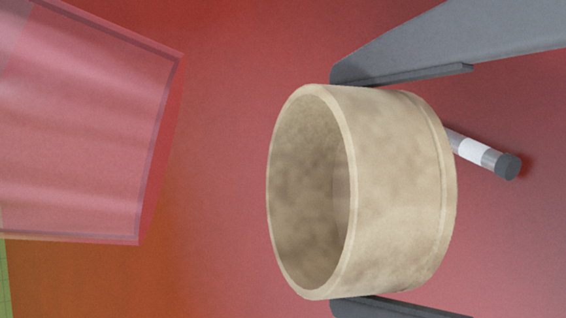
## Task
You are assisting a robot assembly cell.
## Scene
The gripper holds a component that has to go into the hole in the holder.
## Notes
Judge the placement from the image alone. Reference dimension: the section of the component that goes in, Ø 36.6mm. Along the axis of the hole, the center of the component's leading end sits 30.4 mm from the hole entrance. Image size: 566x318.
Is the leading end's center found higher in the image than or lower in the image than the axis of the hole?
higher
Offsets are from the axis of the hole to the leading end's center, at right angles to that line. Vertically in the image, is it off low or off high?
High
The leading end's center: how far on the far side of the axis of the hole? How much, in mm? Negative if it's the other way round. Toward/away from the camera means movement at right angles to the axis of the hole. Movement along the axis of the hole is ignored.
-3
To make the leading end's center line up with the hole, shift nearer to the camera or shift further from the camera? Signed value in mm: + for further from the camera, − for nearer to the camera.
3
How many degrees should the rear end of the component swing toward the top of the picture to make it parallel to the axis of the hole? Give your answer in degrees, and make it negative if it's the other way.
-13
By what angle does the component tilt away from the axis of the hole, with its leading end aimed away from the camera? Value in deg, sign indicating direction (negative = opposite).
-16
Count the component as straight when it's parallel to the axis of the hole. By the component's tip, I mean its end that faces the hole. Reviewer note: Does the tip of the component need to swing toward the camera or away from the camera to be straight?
The tip needs to swing 16° away from the camera.
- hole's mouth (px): (303, 191)
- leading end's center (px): (163, 150)
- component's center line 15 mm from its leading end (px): (81, 131)
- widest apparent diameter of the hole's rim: 196 px
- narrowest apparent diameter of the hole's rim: 81 px
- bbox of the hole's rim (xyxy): [268, 93, 350, 290]
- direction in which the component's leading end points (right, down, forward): [0.96, 0.23, 0.16]
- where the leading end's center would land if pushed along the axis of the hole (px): (310, 152)
